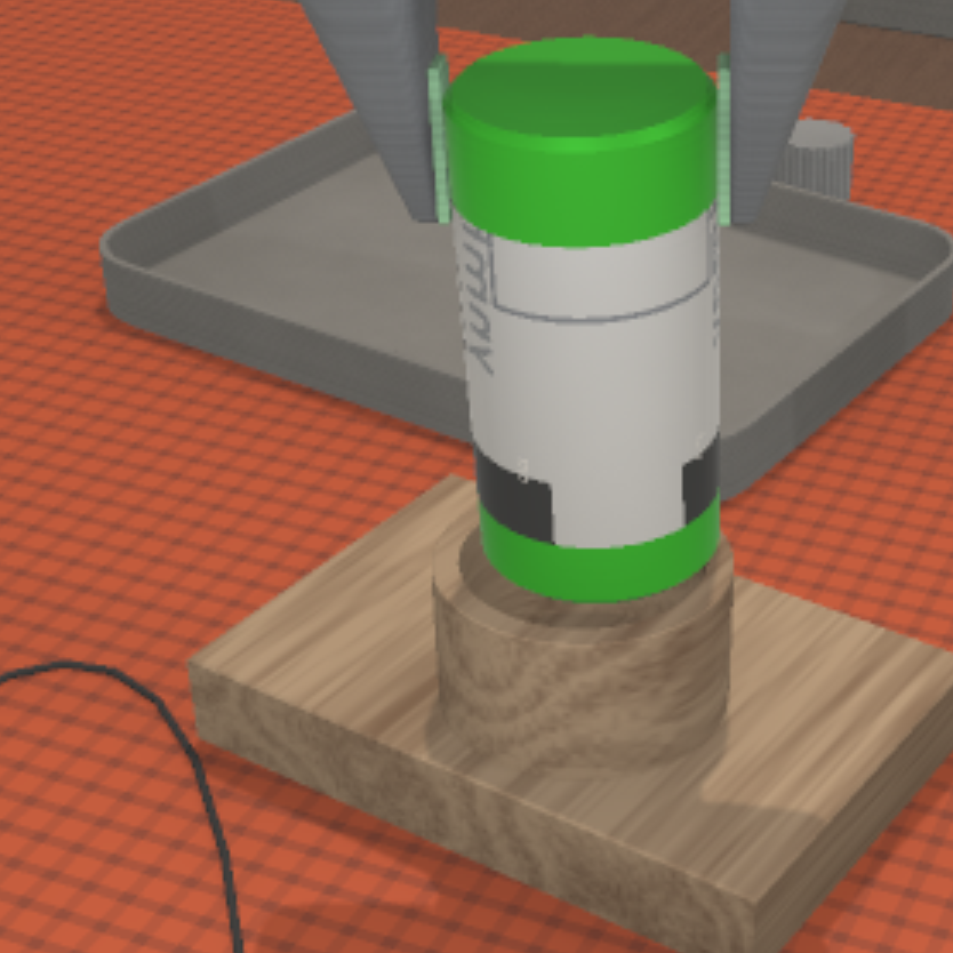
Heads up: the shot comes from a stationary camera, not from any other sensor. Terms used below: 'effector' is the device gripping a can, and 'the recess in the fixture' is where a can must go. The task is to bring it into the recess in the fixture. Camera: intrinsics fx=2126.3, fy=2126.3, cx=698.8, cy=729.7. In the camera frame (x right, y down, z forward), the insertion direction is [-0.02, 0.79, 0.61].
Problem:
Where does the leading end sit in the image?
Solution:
[601, 539]
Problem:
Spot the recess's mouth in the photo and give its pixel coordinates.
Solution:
[583, 558]
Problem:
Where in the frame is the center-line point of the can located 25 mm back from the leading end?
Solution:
[596, 443]
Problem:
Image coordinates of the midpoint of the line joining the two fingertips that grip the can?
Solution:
[586, 215]
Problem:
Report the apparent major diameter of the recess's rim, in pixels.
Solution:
248
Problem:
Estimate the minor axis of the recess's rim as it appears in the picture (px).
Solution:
135
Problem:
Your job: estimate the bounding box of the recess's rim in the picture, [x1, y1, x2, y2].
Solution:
[458, 493, 706, 628]
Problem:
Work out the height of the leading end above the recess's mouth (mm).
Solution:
1
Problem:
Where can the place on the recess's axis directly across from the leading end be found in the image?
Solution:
[583, 553]
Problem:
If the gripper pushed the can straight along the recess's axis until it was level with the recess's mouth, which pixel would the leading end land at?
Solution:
[601, 544]
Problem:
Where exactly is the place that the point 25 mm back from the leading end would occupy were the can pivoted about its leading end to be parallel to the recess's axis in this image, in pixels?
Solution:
[601, 441]
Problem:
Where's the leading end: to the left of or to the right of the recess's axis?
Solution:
Right
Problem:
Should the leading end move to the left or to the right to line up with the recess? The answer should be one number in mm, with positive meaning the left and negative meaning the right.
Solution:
4
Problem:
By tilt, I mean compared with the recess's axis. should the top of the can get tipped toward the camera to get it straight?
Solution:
no
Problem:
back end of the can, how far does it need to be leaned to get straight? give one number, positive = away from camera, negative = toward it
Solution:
+2°
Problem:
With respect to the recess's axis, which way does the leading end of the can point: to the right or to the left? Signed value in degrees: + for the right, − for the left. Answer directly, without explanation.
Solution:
2
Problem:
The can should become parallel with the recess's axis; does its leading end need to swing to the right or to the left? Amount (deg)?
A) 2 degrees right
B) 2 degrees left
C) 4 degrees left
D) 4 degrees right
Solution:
B
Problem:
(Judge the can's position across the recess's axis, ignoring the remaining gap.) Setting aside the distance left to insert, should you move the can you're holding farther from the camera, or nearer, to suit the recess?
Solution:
Nearer
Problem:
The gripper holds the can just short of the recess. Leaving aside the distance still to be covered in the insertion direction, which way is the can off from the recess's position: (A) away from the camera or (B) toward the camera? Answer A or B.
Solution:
A
